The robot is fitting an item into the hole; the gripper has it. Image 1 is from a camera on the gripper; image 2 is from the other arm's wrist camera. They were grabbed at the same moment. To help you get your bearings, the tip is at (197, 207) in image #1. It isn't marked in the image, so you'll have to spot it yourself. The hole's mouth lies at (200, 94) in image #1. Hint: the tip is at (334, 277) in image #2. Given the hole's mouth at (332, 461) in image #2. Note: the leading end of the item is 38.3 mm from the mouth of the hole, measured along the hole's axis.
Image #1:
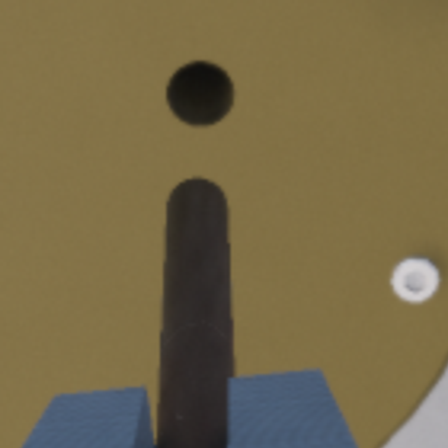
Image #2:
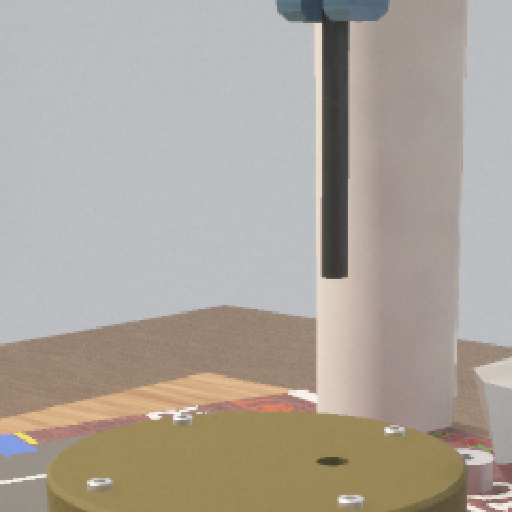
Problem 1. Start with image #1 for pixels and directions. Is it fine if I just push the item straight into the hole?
Yes. It's lined up and straight, so guide it straight in.

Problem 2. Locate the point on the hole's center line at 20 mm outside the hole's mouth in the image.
(200, 151)

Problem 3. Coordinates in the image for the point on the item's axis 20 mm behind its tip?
(197, 290)

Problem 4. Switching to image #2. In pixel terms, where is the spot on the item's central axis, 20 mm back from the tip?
(334, 175)

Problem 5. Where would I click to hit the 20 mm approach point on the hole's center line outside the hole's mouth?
(333, 367)

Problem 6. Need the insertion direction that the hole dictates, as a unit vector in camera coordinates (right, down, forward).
[0.01, 0.96, 0.28]

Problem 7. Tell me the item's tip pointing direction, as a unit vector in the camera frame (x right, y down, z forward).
[0.01, 0.96, 0.28]

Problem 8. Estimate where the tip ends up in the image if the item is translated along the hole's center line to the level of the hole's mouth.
(333, 460)

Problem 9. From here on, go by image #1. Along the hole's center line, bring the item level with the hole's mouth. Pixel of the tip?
(197, 88)
